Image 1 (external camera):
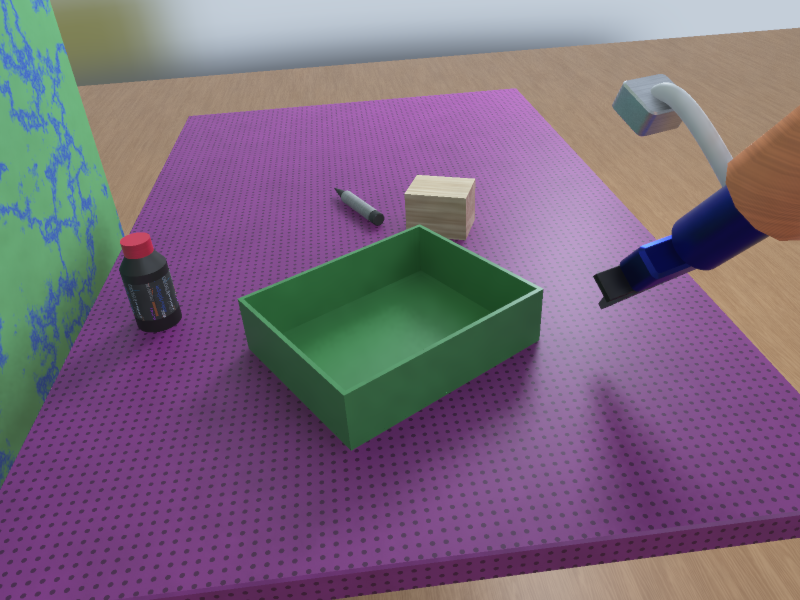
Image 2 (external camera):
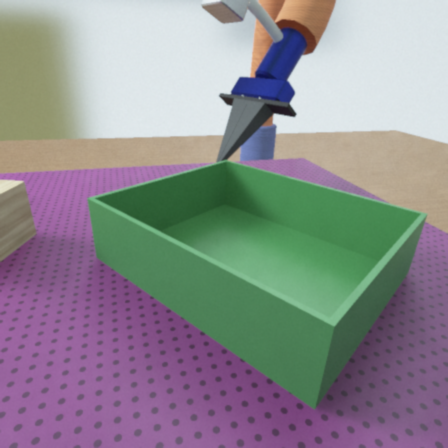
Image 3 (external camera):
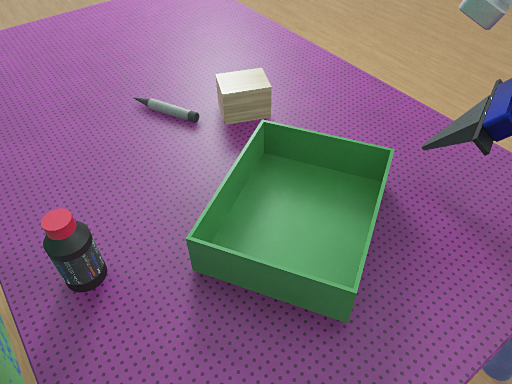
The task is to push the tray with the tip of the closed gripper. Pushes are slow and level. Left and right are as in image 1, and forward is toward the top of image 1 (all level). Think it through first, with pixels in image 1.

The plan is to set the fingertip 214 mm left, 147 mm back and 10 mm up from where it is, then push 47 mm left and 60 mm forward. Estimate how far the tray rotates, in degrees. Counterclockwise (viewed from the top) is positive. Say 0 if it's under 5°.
Center of mass: (391, 328)
Path: (361, 418) to (307, 369)
Looking along the push, its line passes 108 mm left of the center of mass.
Pushing on the left turns it clockwise.
Answer: -16
